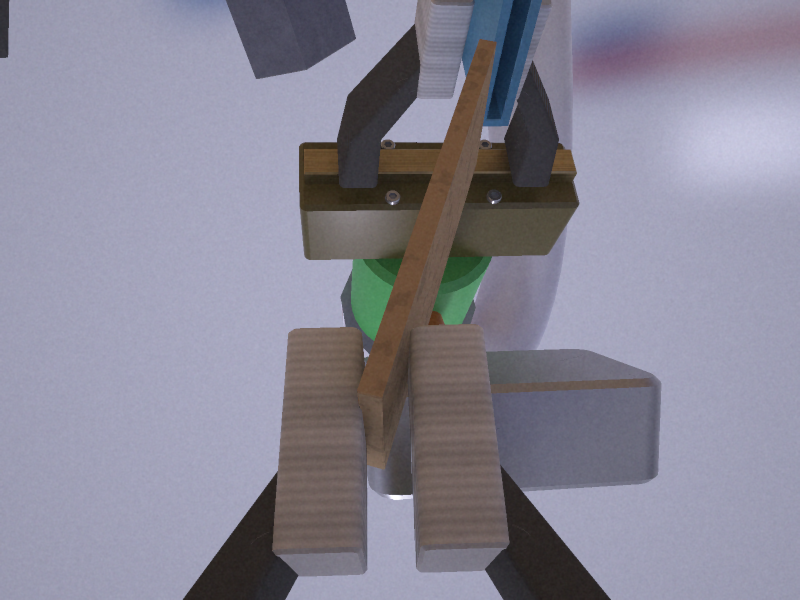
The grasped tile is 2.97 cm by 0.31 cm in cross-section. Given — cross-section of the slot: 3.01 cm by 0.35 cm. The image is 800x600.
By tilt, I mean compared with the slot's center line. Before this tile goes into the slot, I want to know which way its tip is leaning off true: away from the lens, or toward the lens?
Away from the lens
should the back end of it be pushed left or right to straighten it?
right
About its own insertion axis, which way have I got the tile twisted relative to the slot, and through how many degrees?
Counterclockwise, through 2 degrees.
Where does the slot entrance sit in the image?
(507,63)
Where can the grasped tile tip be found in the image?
(477,107)
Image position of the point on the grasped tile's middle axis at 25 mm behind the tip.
(448,198)
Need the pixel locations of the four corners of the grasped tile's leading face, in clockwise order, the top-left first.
(479,38), (497,41), (476,163), (462,160)
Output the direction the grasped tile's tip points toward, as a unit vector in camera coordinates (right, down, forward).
[0.28, -0.82, 0.50]
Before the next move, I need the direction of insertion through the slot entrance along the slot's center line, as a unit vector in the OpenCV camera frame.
[-0.08, -0.86, 0.50]
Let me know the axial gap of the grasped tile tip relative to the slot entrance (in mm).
11.9
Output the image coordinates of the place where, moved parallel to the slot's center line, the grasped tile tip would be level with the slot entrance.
(469,68)
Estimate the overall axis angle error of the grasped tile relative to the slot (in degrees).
21
